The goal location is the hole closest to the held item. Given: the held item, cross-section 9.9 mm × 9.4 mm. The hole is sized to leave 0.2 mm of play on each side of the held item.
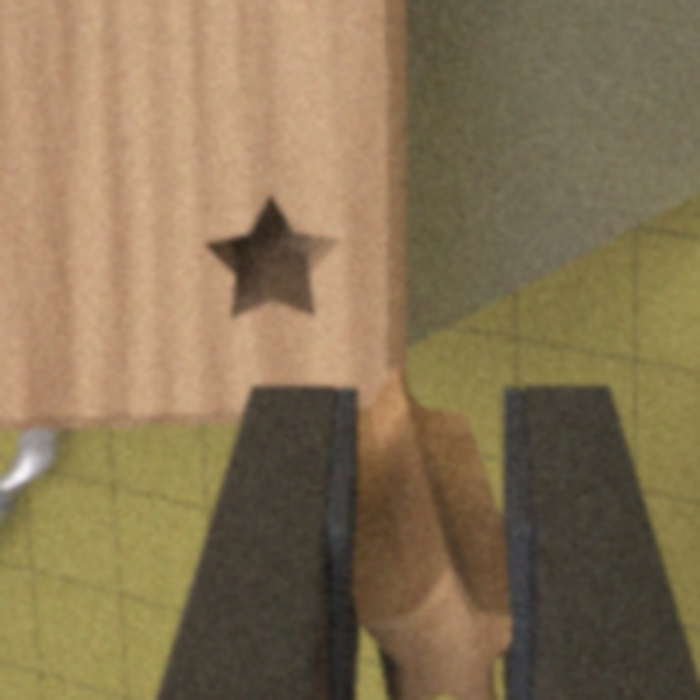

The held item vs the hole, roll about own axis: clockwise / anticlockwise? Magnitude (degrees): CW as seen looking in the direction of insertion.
Clockwise, 2°
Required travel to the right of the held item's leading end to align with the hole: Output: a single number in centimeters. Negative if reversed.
-0.69
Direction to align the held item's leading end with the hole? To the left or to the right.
Left
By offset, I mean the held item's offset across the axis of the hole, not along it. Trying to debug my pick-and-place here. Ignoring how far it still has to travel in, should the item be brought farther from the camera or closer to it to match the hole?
Closer
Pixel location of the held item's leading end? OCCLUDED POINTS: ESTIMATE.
(392,435)
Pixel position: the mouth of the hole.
(272,263)
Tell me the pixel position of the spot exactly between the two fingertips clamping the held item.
(430,513)
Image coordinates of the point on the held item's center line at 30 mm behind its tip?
(443,636)
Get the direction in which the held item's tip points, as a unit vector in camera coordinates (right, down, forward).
[-0.11, -0.32, 0.94]
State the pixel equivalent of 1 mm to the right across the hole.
12.9
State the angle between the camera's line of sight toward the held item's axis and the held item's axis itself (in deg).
23°
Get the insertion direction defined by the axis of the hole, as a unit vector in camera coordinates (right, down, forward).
[-0.09, -0.32, 0.94]
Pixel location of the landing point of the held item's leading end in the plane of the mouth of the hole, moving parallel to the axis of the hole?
(365,295)
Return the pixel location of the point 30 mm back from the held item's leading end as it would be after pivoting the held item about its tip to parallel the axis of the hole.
(431,635)
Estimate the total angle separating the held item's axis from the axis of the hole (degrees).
1°
